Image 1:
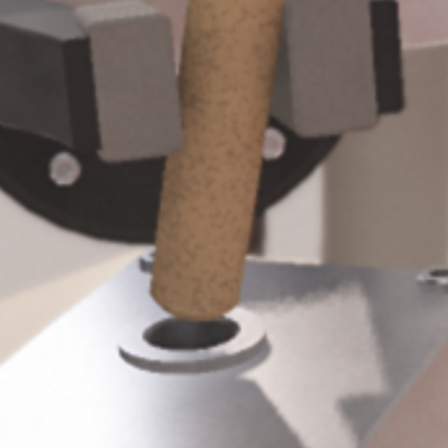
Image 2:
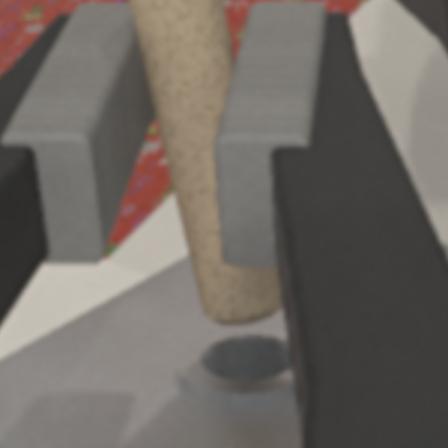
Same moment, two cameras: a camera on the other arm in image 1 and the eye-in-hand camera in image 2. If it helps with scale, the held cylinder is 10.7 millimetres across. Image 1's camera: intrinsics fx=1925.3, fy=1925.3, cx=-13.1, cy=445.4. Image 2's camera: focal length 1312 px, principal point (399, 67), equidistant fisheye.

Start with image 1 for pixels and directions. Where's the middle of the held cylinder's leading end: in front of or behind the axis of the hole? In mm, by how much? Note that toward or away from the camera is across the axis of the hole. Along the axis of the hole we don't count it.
2.9 mm in front
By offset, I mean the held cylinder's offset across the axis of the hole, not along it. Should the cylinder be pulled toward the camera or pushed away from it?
pushed
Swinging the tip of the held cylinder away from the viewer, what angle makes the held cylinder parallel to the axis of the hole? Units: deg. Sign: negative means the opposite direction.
-5.0
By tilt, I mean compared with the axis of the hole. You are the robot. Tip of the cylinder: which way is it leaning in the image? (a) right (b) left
b
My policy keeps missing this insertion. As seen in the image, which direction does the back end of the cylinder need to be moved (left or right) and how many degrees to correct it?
Left, 11.4 degrees
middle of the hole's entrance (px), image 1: (191, 332)
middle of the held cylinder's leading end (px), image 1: (192, 305)
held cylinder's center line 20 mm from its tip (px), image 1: (215, 149)
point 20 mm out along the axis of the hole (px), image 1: (179, 174)
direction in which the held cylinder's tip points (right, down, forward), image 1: [-0.08, 0.86, 0.51]
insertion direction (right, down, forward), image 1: [0.12, 0.90, 0.42]
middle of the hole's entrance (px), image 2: (249, 357)
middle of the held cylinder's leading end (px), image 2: (248, 313)
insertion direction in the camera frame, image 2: [0.01, 0.96, 0.27]
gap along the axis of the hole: 4.5 mm
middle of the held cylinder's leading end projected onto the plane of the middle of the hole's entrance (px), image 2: (250, 345)
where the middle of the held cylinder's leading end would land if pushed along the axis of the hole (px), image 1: (195, 340)
